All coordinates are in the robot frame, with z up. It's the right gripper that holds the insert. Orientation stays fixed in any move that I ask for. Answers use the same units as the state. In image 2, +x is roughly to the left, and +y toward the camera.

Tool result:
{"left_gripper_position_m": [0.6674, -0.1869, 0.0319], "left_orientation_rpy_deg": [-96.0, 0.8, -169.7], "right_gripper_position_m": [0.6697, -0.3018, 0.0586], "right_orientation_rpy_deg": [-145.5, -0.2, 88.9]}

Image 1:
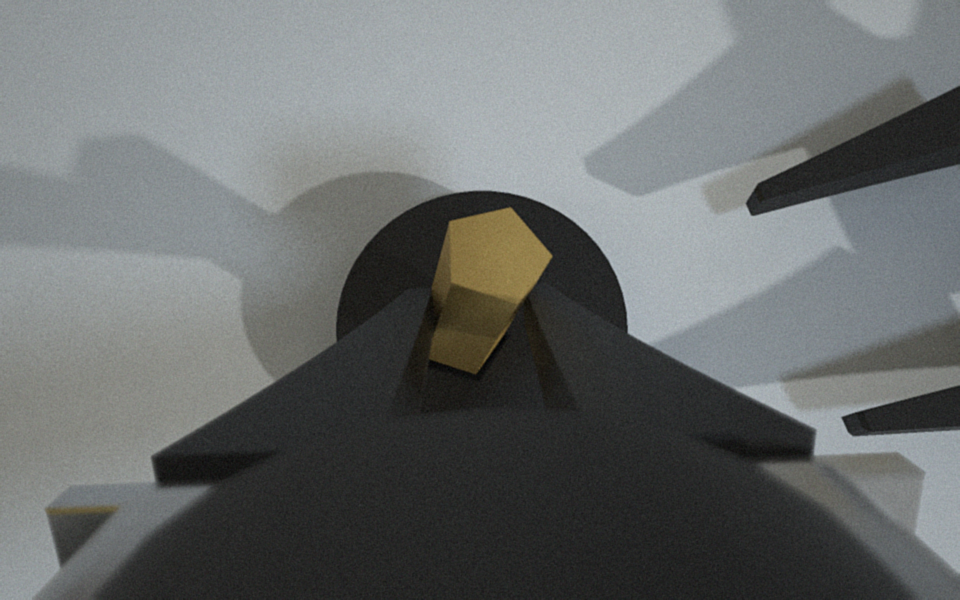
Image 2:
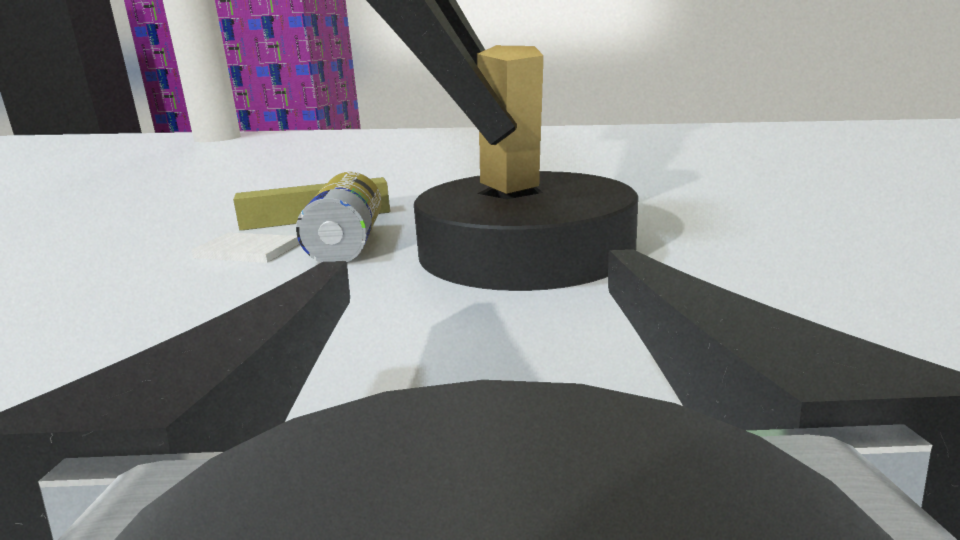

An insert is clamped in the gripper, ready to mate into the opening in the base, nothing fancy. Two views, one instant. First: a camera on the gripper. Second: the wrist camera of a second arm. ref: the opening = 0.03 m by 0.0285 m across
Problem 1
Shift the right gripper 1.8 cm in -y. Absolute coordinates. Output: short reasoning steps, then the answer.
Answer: Now at [0.6697, -0.3018, 0.0586]
Move by [0.0000, -0.0180, 0.0000]
x: 0.6697 + 0.0000 = 0.6697
y: -0.3018 - 0.0180 = -0.3198
z: 0.0586 + 0.0000 = 0.0586
=> [0.6697, -0.3198, 0.0586]
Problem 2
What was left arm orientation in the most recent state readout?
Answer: [-96.0, 0.8, -169.7]
